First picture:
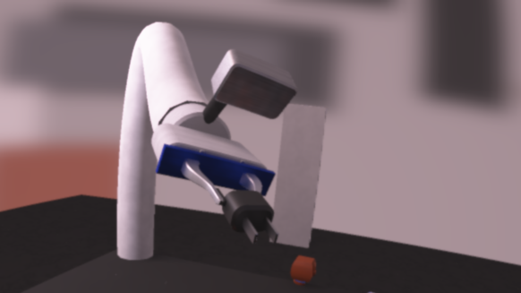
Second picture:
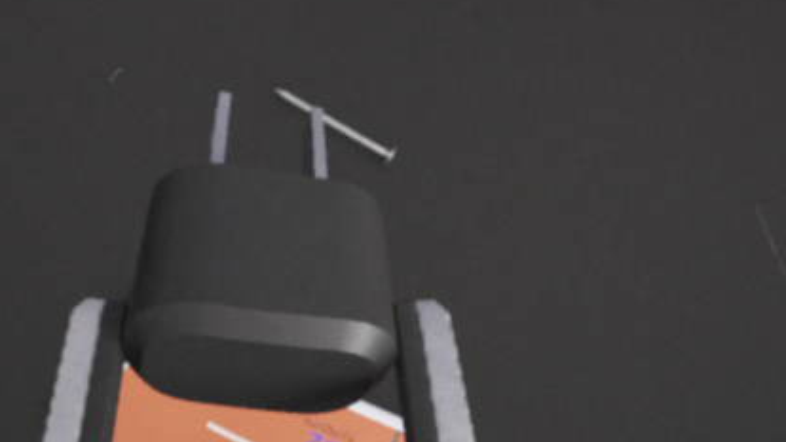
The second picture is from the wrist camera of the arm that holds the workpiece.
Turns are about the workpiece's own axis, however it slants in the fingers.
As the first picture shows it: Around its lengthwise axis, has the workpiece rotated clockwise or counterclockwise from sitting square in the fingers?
counterclockwise

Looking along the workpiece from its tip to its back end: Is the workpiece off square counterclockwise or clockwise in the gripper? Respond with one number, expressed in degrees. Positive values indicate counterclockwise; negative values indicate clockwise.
11
